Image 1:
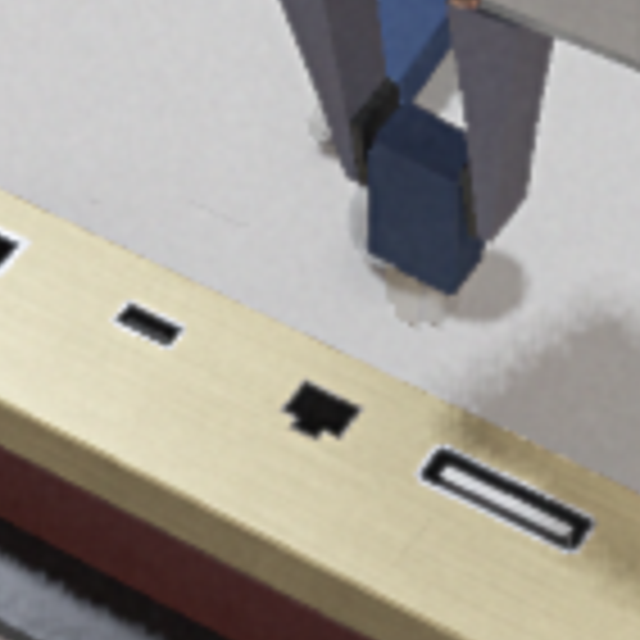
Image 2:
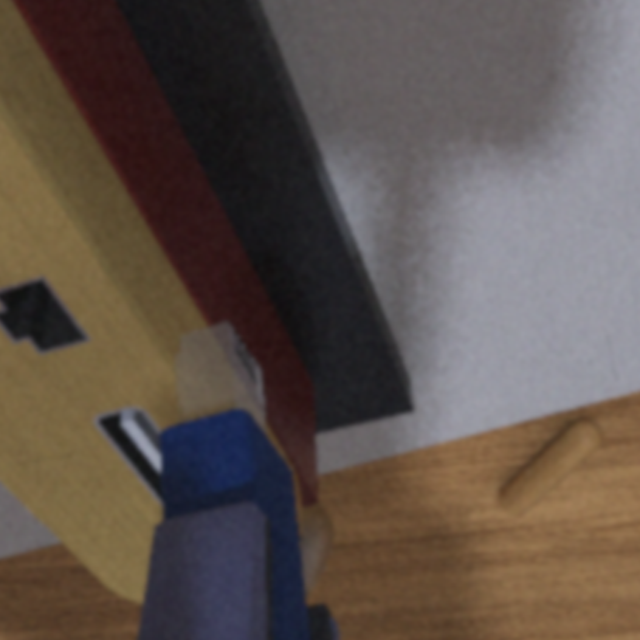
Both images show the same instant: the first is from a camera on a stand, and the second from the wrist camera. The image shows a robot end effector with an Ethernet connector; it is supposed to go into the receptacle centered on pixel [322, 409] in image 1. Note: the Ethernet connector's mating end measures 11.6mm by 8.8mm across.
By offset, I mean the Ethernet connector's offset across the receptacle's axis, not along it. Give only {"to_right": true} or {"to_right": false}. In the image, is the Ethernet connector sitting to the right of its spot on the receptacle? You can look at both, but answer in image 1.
{"to_right": true}

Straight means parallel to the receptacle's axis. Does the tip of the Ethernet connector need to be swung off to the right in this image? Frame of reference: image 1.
Yes.

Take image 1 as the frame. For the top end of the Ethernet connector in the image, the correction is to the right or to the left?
left

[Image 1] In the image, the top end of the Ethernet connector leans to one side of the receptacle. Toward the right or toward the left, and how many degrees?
Toward the right, 6°

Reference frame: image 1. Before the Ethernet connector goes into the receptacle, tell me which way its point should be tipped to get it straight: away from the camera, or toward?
Toward

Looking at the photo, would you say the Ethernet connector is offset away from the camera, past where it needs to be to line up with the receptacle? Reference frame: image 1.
Yes

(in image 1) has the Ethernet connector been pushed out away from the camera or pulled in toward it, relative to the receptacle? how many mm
pushed out away from the camera, 13 mm

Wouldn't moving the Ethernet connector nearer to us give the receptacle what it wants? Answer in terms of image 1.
Yes
